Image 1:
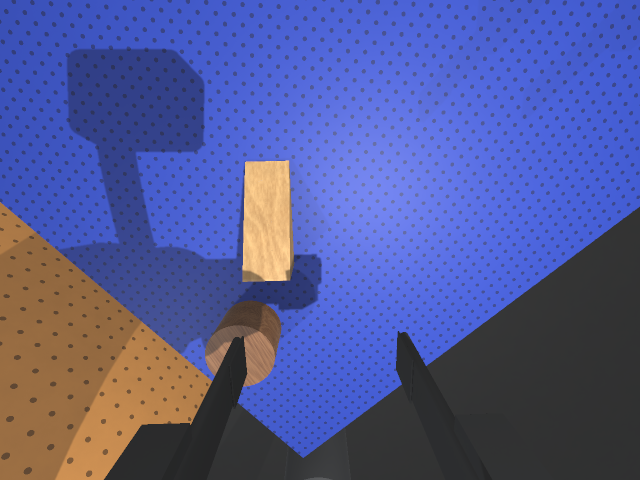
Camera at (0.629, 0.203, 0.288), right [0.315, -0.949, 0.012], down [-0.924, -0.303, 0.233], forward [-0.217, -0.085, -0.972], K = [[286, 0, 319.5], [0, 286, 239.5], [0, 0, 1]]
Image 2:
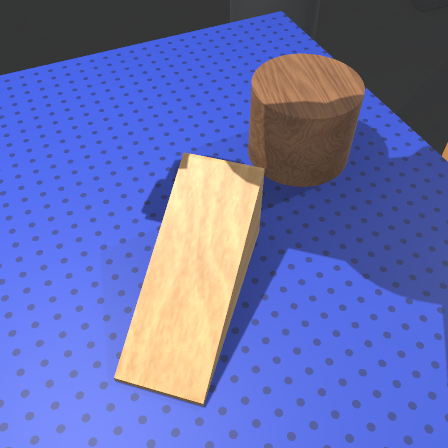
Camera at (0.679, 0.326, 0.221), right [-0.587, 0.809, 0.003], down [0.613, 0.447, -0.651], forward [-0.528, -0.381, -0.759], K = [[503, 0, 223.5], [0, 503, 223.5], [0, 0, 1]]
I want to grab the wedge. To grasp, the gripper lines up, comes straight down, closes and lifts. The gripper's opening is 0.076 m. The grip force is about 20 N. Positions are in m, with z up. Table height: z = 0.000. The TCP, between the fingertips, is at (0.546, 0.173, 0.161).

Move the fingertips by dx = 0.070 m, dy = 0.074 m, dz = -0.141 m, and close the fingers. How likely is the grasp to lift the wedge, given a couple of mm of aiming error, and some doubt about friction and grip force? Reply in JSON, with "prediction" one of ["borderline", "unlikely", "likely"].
{"prediction": "unlikely"}

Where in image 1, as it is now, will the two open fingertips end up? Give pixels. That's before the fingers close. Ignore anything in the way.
(223, 171) and (307, 169)

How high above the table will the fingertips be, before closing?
0.020 m

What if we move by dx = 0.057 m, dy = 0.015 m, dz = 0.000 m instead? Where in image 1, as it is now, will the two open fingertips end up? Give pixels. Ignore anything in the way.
(245, 240) and (412, 236)

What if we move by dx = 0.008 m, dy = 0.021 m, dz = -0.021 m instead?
(222, 309) and (356, 305)
